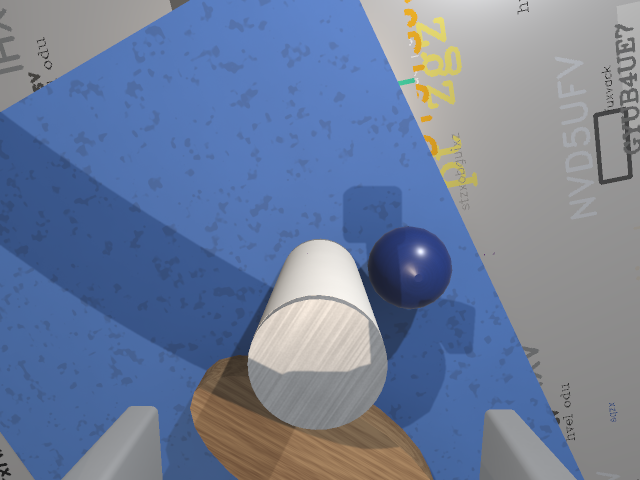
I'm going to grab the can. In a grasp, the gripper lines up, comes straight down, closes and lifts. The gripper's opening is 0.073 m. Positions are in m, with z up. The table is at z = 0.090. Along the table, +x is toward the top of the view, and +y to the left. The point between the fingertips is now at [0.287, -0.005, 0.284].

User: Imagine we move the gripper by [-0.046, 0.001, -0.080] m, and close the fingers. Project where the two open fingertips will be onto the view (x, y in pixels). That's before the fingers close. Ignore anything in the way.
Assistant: [237, 420] and [402, 422]

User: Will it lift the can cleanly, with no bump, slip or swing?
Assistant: No
